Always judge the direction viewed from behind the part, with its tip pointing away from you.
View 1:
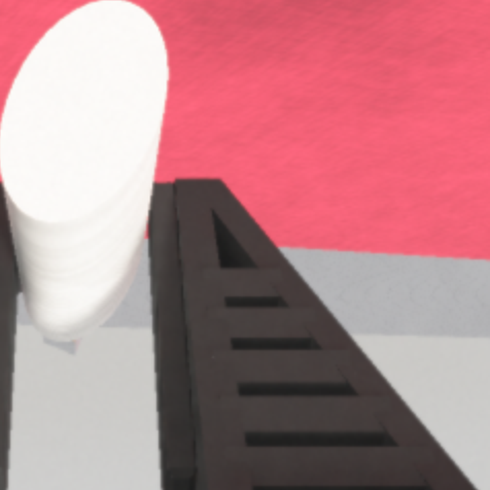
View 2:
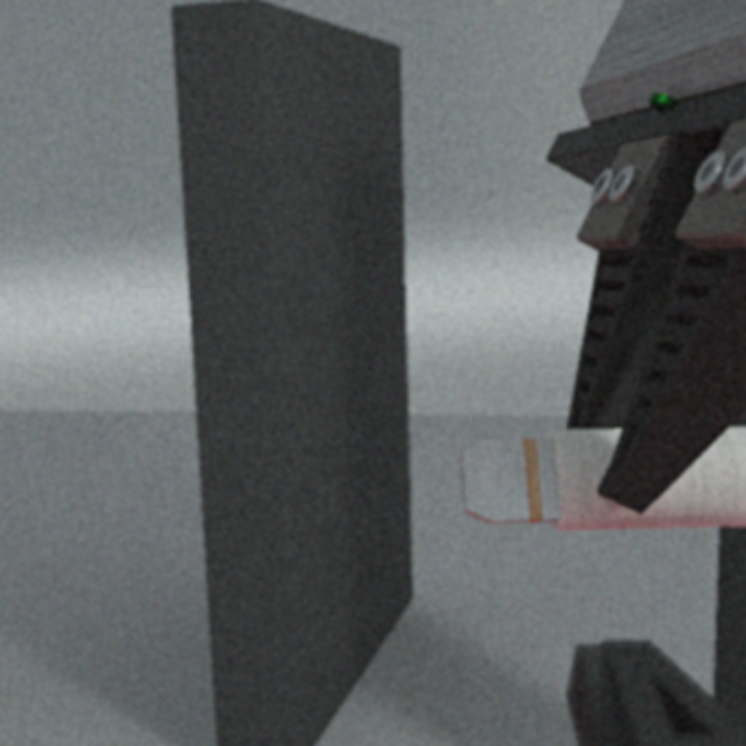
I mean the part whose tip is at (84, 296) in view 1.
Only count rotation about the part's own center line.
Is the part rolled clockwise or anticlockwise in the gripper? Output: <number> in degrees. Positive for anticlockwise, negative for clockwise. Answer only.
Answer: -22

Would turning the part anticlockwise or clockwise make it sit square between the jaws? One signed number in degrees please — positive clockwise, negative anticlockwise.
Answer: -22
